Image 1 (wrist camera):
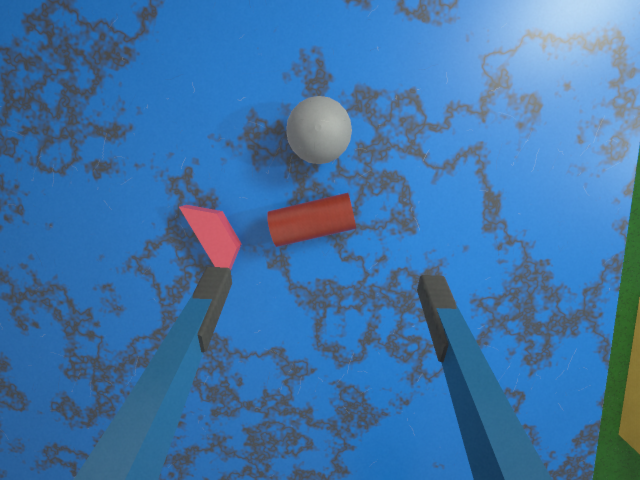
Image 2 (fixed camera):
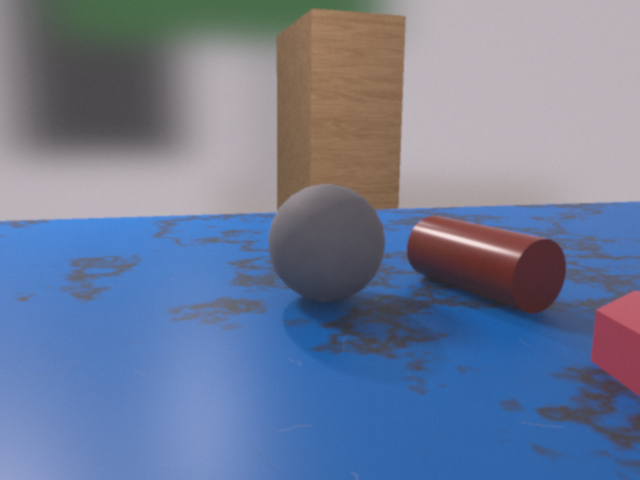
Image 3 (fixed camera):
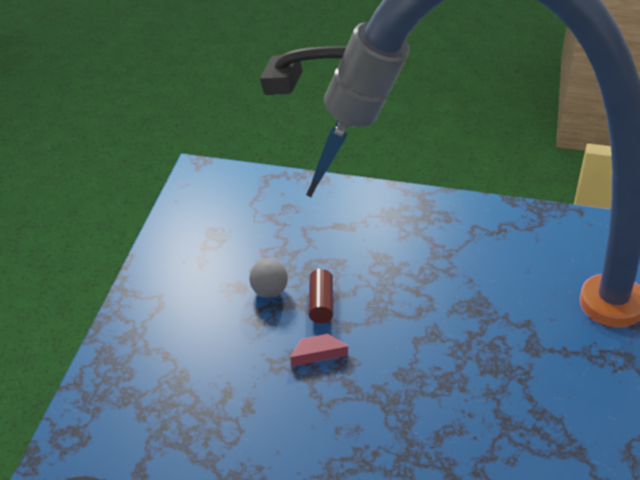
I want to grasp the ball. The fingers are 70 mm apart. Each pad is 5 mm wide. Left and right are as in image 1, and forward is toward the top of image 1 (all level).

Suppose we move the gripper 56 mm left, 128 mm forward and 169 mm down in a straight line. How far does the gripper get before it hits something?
All the way
